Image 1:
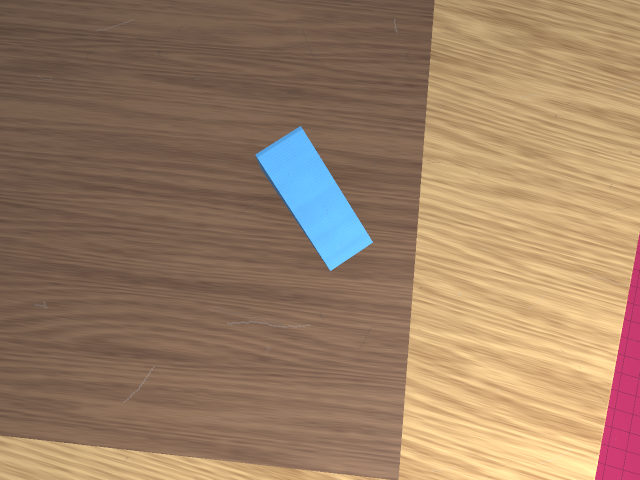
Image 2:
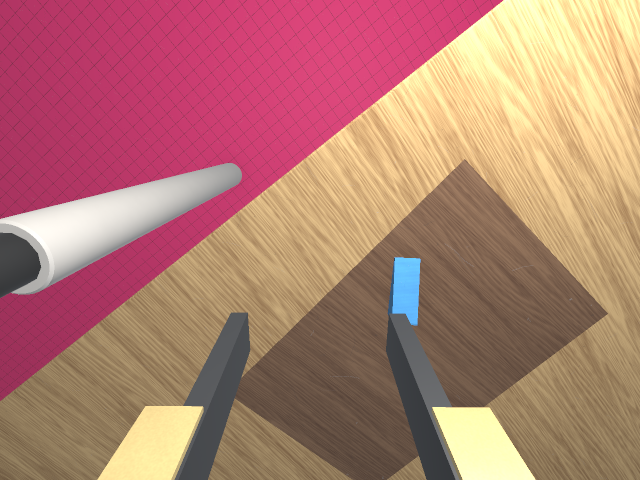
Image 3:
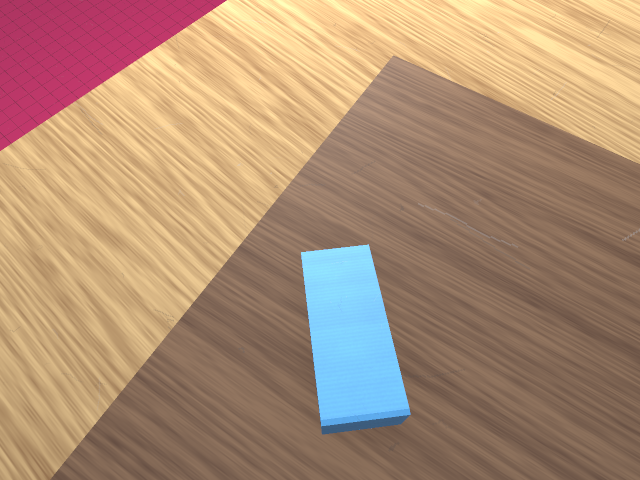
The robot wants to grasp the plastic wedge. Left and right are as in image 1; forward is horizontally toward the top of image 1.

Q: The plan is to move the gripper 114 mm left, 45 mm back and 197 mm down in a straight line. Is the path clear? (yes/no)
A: yes
